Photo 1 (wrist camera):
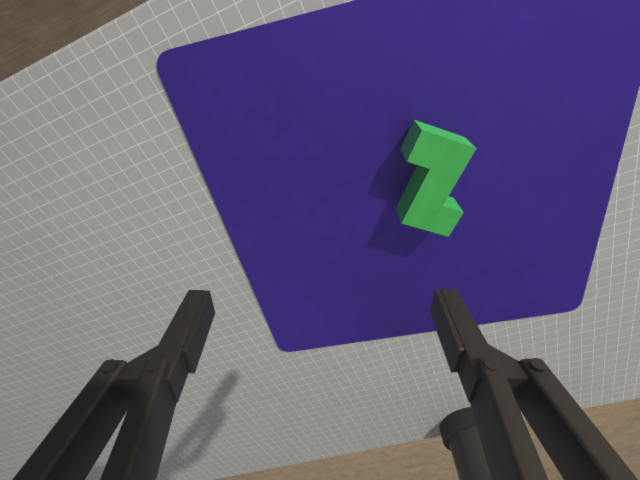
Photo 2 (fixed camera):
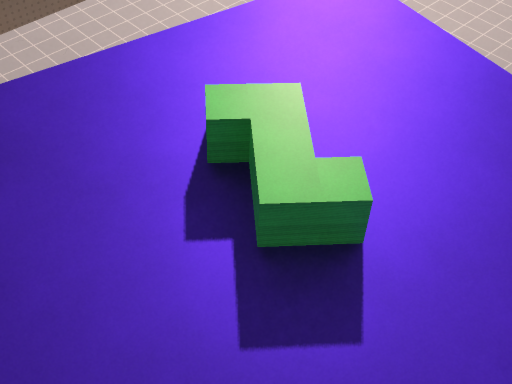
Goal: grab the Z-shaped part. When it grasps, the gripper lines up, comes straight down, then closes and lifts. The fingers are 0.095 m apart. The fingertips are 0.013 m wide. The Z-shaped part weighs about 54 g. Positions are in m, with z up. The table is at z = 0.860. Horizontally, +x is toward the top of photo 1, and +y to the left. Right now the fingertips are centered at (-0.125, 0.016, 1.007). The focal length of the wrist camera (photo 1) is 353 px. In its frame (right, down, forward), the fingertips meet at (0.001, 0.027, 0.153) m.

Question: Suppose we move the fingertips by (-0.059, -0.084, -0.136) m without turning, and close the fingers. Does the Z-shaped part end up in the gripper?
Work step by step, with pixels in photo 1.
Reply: Open fingertips: (364, 239) and (477, 238)
Their height above the table: 0.012 m
Way in: clear.
Between the pads: nothing. They close 0.004 m to the side of it.
Answer: No

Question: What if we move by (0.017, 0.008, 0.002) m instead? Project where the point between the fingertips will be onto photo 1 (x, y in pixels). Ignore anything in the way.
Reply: (301, 273)

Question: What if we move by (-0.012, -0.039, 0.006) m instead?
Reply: (412, 331)
